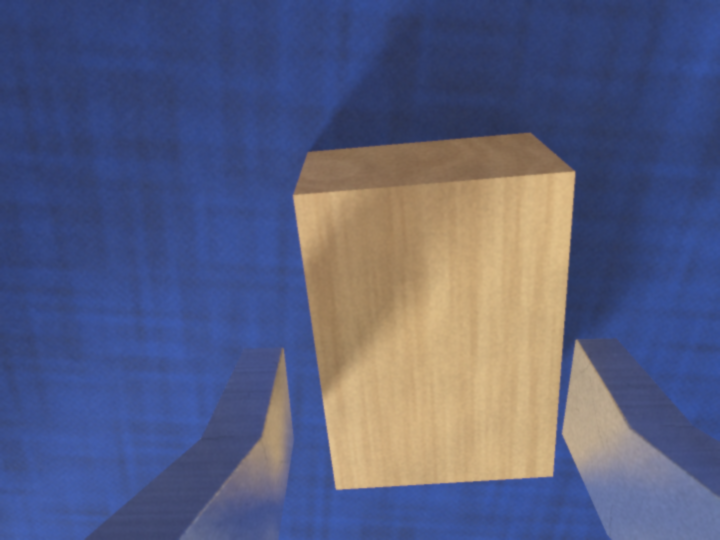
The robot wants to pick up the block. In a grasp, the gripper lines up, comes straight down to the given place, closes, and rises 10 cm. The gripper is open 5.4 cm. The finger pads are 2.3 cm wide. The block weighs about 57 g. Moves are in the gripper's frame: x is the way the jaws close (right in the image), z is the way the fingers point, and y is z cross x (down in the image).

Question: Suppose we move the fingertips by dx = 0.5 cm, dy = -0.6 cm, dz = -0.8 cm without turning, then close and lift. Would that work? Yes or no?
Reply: No

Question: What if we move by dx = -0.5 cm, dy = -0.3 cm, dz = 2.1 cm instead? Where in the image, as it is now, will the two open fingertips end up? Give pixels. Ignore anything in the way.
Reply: (276, 325) and (517, 318)

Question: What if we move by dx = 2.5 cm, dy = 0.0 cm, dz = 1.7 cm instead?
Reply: (412, 345) and (661, 338)

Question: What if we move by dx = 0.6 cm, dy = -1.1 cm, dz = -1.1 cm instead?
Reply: (312, 381) and (635, 372)

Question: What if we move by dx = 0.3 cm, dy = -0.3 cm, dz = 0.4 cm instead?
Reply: (304, 370) and (580, 363)

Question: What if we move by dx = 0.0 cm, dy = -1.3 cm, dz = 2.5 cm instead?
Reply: (296, 278) and (539, 270)

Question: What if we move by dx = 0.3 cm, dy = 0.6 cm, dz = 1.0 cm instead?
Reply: (312, 389) and (565, 382)
